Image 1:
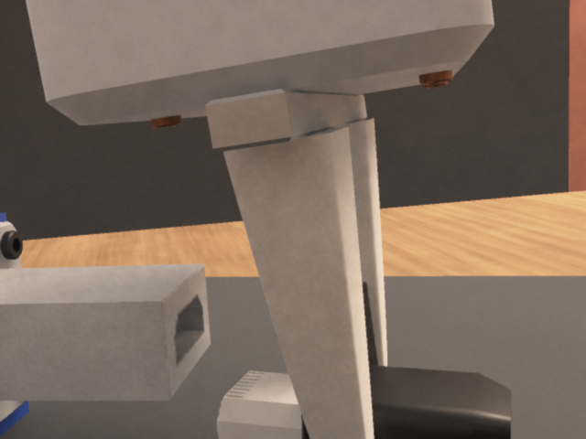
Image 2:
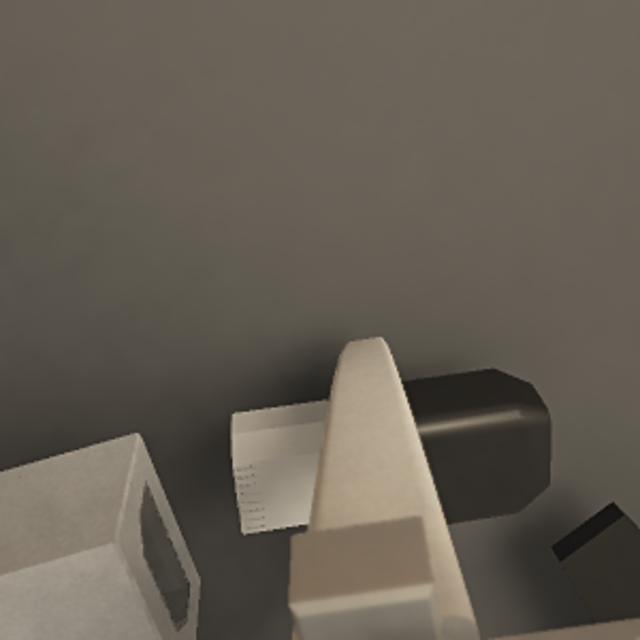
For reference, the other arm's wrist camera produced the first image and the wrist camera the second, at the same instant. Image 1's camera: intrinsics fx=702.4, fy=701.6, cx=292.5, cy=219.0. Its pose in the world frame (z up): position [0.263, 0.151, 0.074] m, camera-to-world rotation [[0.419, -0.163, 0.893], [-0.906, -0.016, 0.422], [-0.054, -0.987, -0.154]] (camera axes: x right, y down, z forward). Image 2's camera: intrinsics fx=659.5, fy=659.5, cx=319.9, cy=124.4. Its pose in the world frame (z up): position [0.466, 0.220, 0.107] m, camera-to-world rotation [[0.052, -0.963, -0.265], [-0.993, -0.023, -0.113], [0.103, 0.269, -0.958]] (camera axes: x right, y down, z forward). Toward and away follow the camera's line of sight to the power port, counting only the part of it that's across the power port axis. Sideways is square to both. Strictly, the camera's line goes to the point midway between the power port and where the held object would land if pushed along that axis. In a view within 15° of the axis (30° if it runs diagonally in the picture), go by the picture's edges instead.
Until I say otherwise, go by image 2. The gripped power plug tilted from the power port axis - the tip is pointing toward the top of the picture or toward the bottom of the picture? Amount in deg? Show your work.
Tip at (237, 480)
50 mm back along its center line: (522, 436)
If it were straight, that would be at (520, 397)
The difference has a component of 37.4 px toward the bottom of the picture
At about 6.51 px/mm, that's 37.4 / 6.51 = 5.7 mm
Its rear end leans asin(5.7 / 50) = 7° that way, so its tip points toward the top of the picture
So: Up, 7°
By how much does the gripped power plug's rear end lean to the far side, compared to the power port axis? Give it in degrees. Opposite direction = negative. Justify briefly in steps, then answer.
If it were straight, the gripped power plug would be seen about 78° from end-on
It's seen about 86° from end-on
Its rear end leans 86 - 78 = 8° to the far side, so its tip points to the near side
So: 8
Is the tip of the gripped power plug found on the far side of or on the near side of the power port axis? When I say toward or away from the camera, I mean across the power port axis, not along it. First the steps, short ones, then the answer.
Image 2: tip at (237, 480), power port at (164, 563)
Image 1: tip at (236, 403), power port at (189, 325)
Let g be the gap along the axis, d the offset away from image 2's camera, and s the offset downward in image 2
s ≈ -8.1 mm
In image 2 it looks 13.1 mm out along the axis: 0.95 g + 0.31 d + 0.01 s = 13.1
In image 1 it looks 15.6 mm across the axis (down is positive): 0.89 d - 0.45 s = 15.6
Solving: g = 9.5 mm, d = 13.4 mm
So: Far side
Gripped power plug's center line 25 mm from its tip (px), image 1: (358, 414)
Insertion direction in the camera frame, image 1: [-0.99, 0.03, 0.13]
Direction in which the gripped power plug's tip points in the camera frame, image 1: [-0.95, -0.01, 0.30]
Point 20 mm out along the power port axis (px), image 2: (298, 523)
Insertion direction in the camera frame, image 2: [-0.96, 0.27, -0.03]
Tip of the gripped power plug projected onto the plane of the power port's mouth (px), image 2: (182, 496)
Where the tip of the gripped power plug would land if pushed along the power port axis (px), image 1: (190, 402)
